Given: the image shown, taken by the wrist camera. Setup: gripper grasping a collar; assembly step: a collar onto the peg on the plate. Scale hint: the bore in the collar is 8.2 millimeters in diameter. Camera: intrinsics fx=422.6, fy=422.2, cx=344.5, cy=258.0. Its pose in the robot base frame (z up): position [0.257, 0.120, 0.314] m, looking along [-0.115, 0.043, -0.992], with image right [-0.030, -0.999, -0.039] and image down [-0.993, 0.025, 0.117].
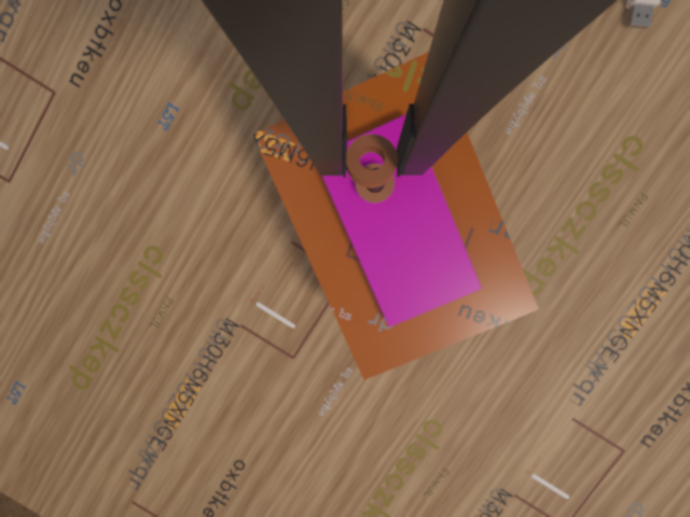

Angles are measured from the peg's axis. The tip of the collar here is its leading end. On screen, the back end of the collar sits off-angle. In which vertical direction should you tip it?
Down
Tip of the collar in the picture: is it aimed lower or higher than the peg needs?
lower
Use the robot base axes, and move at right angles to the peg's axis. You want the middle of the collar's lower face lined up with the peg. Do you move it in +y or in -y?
-y
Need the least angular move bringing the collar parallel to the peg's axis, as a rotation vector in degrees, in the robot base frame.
[-3, -16, 0]
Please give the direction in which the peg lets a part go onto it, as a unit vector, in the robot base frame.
[0.00, 0.00, -1.00]
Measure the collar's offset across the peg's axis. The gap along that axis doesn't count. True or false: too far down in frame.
False
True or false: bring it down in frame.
True
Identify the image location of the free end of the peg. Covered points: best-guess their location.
(377, 177)
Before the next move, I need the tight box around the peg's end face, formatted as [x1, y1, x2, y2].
[367, 167, 388, 188]
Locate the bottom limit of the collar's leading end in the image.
(371, 188)
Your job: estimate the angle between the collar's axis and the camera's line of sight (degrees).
22
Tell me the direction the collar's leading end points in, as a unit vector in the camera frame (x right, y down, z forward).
[-0.01, 0.17, 0.99]
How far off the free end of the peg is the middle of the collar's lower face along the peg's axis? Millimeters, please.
Can't tell exactly from nearly end-on: roughly 2 to 18 mm. A look from the side would settle it.
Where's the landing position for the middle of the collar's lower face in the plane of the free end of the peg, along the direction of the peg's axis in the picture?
(370, 166)
